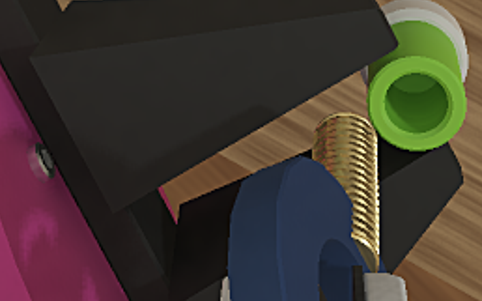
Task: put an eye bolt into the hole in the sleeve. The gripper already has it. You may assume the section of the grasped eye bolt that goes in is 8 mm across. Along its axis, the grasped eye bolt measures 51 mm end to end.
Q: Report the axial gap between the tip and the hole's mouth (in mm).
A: 11.4 mm
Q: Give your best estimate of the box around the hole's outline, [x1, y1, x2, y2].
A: [384, 74, 448, 135]
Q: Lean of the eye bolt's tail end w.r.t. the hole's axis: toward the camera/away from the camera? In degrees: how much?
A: away, 12°
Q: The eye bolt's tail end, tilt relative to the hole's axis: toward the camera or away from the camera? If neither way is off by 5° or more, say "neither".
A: away
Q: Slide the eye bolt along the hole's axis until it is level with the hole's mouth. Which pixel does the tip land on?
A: (348, 102)
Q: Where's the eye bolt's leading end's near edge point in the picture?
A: (345, 110)
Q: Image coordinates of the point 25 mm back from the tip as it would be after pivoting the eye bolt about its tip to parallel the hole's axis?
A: (335, 241)
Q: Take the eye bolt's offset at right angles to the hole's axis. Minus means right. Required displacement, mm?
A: -8.9 mm
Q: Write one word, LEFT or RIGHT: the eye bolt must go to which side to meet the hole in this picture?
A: RIGHT
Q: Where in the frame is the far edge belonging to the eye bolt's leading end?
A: (345, 164)
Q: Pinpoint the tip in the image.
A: (345, 137)
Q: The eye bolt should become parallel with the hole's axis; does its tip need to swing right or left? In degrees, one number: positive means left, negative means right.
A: -1
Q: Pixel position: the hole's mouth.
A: (416, 105)
